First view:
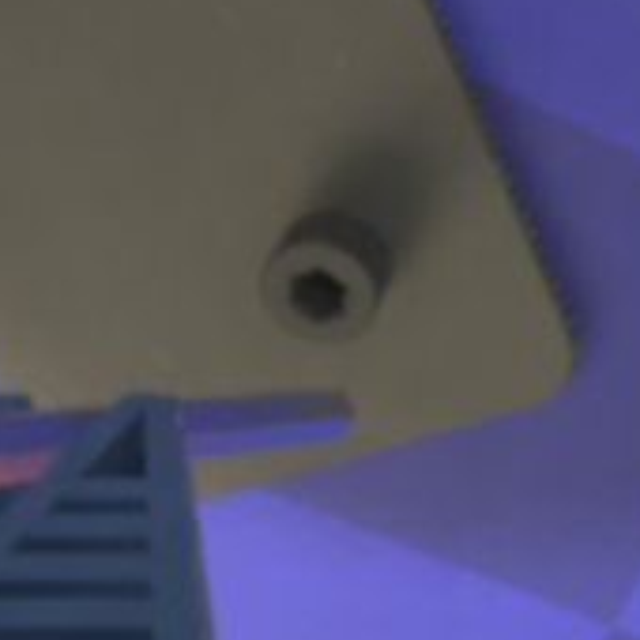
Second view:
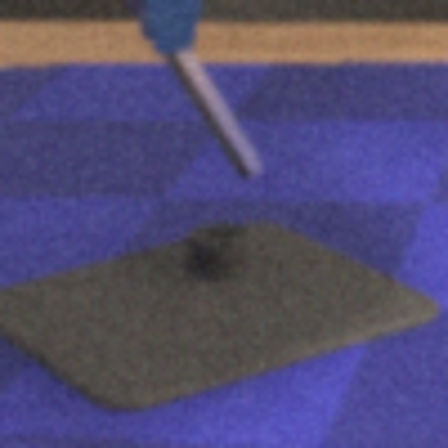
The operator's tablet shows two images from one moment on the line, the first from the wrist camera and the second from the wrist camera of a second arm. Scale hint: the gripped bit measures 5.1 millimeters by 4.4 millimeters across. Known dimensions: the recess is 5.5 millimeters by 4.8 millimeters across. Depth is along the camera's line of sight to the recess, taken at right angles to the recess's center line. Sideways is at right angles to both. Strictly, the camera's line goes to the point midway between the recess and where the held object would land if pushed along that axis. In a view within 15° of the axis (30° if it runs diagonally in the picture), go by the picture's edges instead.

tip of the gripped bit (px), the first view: (333, 413)
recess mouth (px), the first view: (318, 295)
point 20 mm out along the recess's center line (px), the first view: (261, 402)
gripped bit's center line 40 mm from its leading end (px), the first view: (20, 445)
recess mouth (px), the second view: (217, 232)
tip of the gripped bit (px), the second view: (250, 170)
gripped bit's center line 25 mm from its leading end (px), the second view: (187, 69)
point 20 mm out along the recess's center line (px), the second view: (210, 123)
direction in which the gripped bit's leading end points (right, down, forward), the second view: [0.46, 0.61, 0.64]
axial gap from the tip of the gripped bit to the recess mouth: 9.7 mm
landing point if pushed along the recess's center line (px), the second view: (253, 222)
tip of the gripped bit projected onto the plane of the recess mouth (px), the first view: (356, 361)
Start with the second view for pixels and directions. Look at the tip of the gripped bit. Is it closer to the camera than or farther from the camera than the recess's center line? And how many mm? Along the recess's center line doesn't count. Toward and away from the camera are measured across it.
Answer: farther, 4.2 mm
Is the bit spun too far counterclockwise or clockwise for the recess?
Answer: Clockwise
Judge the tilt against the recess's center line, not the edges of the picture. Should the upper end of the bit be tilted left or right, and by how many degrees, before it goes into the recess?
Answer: Right, 23 degrees
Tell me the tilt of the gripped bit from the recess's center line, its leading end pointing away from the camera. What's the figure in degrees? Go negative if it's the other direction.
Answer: 23
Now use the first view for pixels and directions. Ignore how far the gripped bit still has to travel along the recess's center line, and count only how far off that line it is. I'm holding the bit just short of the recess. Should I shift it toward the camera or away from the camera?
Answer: I should shift it toward the camera.
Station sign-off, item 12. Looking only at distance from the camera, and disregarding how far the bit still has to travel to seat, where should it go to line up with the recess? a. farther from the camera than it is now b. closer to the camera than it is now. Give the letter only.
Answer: b
